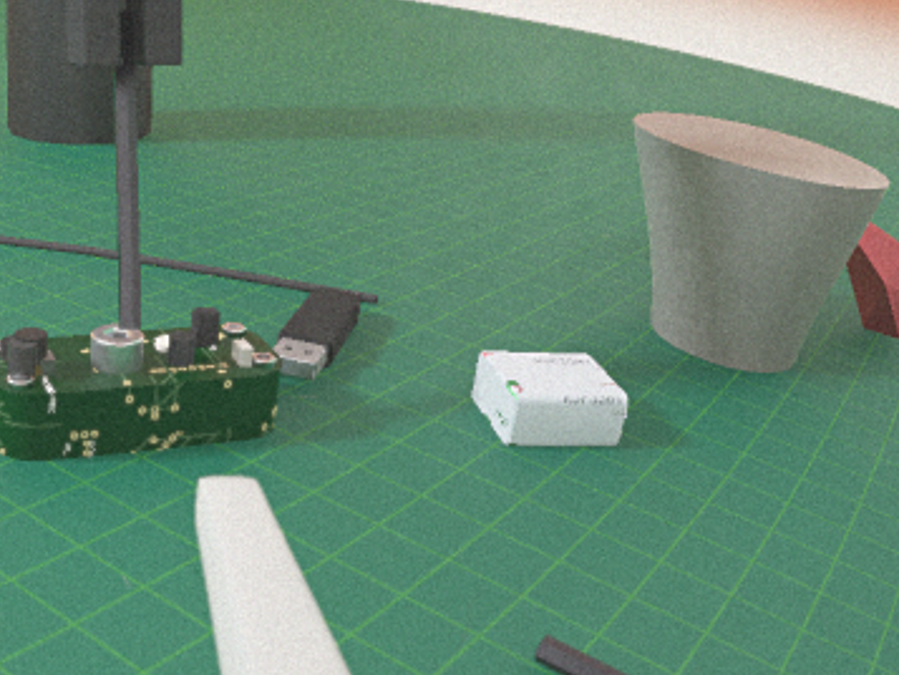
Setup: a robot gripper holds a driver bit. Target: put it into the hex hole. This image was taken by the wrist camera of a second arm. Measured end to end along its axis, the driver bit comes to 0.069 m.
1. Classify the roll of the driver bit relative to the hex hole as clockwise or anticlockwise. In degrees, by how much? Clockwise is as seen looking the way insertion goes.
Hard to tell from this view: probably between 22 deg clockwise and 28 deg anticlockwise. A closer look or another angle would help.
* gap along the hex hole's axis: 2.0 mm
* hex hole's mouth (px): [117, 333]

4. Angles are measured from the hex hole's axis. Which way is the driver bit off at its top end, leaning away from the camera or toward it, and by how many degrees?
Away from the camera, 26°

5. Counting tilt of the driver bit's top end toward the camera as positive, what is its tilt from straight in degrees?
-26°

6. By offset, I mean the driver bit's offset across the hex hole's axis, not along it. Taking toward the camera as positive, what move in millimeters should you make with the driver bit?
-2.4 mm

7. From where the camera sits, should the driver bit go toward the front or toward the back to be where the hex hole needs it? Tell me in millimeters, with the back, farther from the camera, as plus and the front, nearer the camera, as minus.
+2.4 mm
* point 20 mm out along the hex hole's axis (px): [121, 242]
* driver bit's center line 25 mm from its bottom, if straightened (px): [134, 213]
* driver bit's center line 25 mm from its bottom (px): [127, 210]
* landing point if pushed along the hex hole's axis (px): [129, 338]

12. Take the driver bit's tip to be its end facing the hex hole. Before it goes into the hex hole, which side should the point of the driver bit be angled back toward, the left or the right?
It should be angled back toward the left.
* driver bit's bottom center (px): [130, 329]
